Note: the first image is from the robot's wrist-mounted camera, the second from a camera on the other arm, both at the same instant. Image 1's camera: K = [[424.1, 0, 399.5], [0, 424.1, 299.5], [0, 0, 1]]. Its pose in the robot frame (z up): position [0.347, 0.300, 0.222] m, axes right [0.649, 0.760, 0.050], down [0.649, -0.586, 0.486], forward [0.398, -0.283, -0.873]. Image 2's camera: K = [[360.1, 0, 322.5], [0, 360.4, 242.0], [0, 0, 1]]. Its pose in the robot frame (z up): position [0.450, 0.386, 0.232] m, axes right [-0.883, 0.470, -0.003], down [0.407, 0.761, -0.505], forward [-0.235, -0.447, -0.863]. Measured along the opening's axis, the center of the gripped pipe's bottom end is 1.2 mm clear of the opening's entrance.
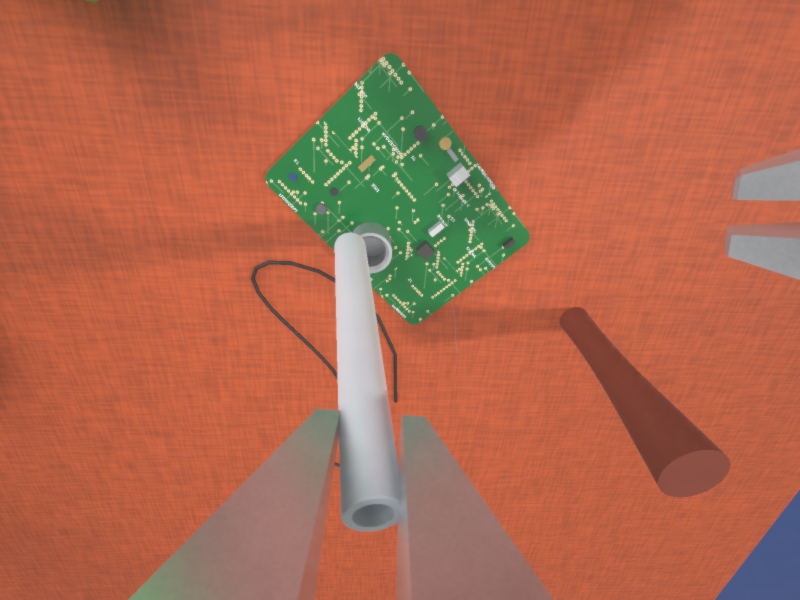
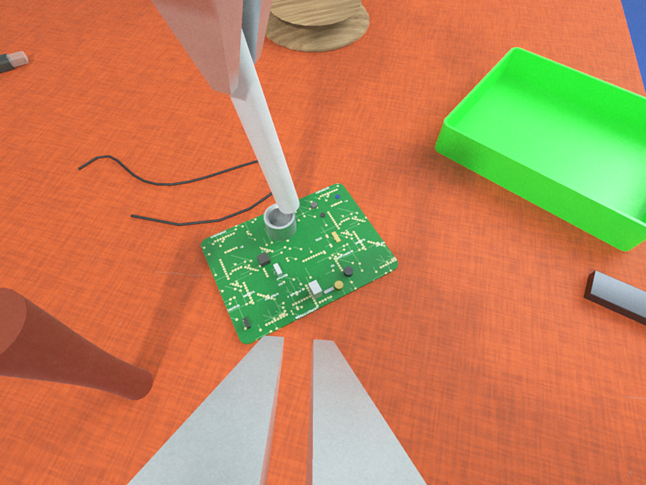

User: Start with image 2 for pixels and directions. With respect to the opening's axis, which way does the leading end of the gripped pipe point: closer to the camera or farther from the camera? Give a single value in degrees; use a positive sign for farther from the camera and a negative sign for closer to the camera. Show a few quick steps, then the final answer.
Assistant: If it were straight, the gripped pipe would be seen about 37° from end-on
It's seen about 35° from end-on
Its tail end leans 37 - 35 = 2° closer to the camera, so its leading end points farther from the camera
=> 2

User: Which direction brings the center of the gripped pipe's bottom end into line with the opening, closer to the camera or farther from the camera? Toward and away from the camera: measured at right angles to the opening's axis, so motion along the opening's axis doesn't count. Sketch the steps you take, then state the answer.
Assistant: Image 2: leading end at [288, 204], opening at [279, 215]
Image 1: leading end at [350, 246], opening at [370, 253]
Let g be the gap along the axis, d the offset away from image 2's camera, and s the offset to the right in image 2
s ≈ 8.1 mm
In image 2 it looks 6.6 mm out along the axis: 0.58 g + 0.82 d - 0.02 s = 6.6
In image 1 it looks -10.4 mm across the axis (right is positive): -0.89 d - 0.45 s = -10.4
Solving: g = 0.9 mm, d = 7.6 mm
=> closer

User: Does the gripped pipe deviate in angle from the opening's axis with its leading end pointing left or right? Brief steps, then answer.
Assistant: Leading end at [288, 204]
50 mm back along its center line: [271, 160]
If it were straight, that would be at [281, 155]
The difference has a component of 10.7 px left
At about 1.65 px/mm, that's 10.7 / 1.65 = 6.5 mm
Its tail end leans asin(6.5 / 50) = 7° that way, so its leading end points right
=> right
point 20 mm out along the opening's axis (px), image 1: [369, 270]
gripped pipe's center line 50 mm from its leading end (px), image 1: [355, 303]
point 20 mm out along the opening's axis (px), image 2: [276, 198]
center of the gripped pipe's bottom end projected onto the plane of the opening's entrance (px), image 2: [288, 205]
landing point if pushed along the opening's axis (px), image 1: [350, 245]

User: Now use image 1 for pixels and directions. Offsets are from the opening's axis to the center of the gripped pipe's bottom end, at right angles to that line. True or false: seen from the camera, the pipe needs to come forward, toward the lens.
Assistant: False

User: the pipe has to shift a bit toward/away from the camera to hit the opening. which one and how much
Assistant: away, 3.2 mm
